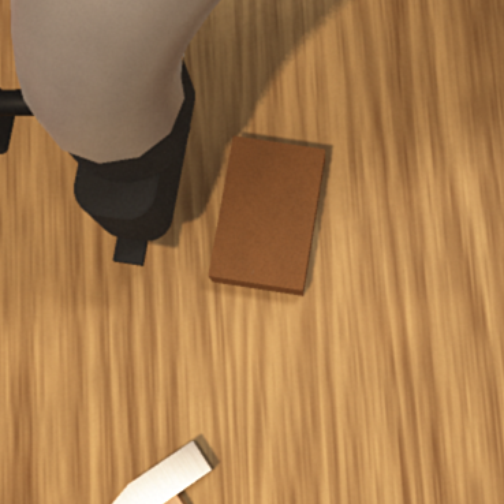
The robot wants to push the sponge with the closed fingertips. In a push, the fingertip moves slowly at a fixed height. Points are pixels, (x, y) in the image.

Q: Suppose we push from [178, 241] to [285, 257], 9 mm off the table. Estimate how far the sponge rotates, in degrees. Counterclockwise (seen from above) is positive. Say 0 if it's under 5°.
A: 38
